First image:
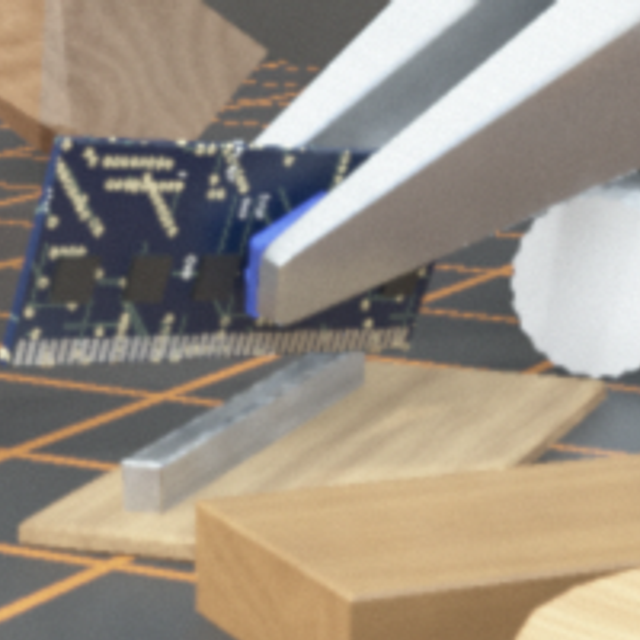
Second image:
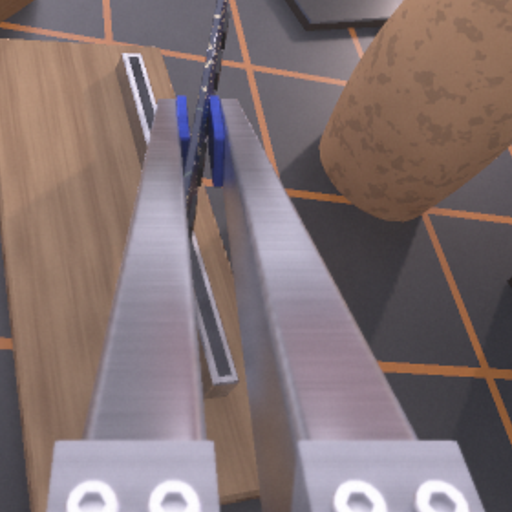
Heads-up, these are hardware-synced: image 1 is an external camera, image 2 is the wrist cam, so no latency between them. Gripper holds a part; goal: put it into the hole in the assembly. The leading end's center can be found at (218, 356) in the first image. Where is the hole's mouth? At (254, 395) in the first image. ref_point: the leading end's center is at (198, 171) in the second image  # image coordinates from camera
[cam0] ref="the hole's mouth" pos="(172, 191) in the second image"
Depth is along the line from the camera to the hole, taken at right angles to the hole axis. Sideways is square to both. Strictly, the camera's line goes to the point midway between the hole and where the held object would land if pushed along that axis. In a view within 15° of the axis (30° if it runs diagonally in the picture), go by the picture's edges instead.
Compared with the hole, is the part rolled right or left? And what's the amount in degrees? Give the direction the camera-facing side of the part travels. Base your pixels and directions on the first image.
left, 25°

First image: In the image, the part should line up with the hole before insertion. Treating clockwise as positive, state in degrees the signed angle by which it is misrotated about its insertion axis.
+25°

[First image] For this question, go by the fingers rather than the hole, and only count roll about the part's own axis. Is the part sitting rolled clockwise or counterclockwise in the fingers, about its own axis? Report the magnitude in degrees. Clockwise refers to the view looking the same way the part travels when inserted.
clockwise, 11°

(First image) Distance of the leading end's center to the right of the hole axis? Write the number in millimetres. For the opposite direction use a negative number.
-5

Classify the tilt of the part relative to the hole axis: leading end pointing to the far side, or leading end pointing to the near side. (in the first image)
far side

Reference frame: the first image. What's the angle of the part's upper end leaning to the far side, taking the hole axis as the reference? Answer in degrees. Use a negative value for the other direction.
-8

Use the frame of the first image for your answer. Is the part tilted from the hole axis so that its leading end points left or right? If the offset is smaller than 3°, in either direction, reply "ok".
left

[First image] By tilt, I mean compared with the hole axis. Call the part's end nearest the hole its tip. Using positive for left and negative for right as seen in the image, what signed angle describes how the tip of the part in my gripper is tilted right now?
17°
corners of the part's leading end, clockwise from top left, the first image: (8, 362), (391, 346), (398, 350), (16, 367)
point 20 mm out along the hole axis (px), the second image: (201, 140)
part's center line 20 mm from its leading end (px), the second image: (201, 120)
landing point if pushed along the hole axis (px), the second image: (189, 185)
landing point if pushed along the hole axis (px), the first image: (219, 395)

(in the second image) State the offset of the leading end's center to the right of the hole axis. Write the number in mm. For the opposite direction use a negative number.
3

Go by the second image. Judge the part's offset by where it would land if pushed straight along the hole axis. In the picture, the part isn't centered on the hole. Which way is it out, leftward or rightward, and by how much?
Rightward, 3 mm
